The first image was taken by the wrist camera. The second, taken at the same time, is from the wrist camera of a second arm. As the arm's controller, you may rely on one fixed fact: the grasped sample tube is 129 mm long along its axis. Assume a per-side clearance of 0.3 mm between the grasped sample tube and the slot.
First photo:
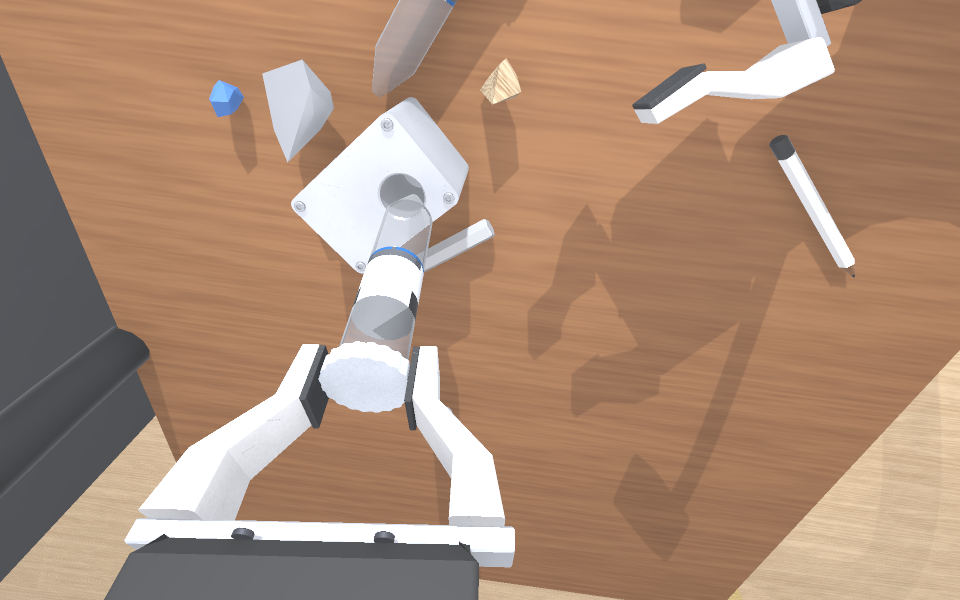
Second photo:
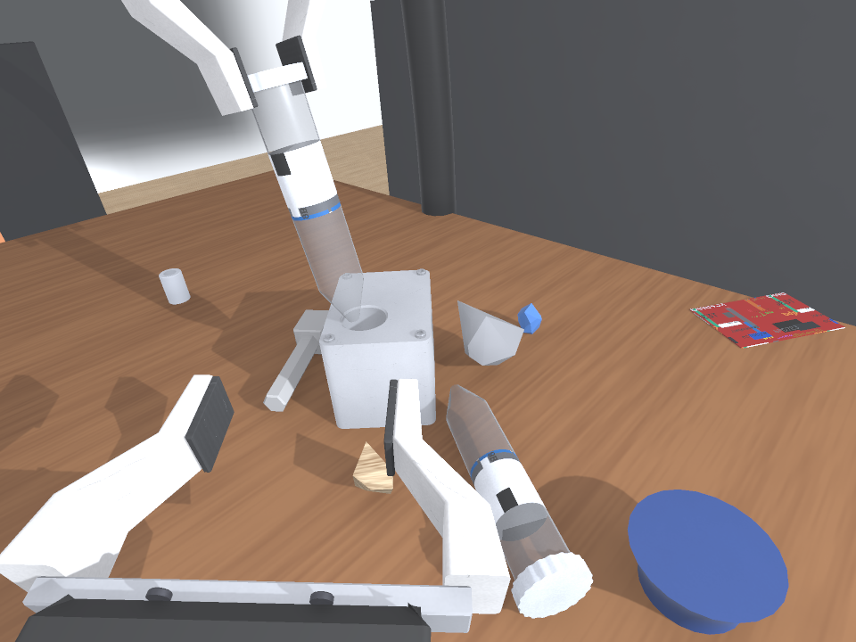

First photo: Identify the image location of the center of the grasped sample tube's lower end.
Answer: (413, 199)

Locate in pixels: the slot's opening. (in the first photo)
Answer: (401, 197)

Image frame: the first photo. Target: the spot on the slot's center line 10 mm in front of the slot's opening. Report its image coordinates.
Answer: (397, 203)

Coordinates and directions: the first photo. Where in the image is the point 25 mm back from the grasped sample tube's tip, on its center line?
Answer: (407, 222)

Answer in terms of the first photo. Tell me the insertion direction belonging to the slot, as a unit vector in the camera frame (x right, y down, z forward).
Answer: [0.08, -0.53, 0.84]

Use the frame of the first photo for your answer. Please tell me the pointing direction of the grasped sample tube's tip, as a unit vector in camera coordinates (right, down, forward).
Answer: [0.02, -0.67, 0.74]

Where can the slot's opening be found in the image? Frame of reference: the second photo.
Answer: (363, 317)

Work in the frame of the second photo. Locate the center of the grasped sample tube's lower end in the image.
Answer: (353, 319)

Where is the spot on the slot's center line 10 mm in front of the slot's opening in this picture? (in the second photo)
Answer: (361, 302)

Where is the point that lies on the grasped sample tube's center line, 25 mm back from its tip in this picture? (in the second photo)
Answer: (340, 280)

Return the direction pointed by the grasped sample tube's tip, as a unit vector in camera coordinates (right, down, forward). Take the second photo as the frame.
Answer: [0.22, 0.85, 0.47]

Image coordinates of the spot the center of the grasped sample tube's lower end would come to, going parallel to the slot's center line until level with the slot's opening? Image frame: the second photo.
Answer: (354, 323)

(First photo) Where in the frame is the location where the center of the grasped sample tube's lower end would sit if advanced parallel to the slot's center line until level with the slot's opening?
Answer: (414, 197)

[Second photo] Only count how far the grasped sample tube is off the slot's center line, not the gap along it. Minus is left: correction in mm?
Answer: 5.8 mm

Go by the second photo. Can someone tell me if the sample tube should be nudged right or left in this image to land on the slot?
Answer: It should be nudged right.

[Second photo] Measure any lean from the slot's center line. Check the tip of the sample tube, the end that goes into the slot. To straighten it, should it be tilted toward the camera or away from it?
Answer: Away from it

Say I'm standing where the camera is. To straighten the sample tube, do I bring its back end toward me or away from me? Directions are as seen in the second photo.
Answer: Toward

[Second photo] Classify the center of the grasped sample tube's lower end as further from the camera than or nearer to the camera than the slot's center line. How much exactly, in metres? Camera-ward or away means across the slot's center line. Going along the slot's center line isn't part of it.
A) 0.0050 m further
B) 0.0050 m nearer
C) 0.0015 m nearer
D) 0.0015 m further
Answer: B

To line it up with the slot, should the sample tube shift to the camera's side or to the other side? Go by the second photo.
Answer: the other side

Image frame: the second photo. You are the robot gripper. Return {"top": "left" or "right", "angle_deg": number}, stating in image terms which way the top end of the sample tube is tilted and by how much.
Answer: {"top": "left", "angle_deg": 9}

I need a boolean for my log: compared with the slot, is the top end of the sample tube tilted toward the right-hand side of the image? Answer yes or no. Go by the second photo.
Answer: no

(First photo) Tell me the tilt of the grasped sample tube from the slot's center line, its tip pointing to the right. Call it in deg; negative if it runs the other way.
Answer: -3

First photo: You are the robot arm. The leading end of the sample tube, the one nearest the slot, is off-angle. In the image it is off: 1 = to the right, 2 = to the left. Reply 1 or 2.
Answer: 2
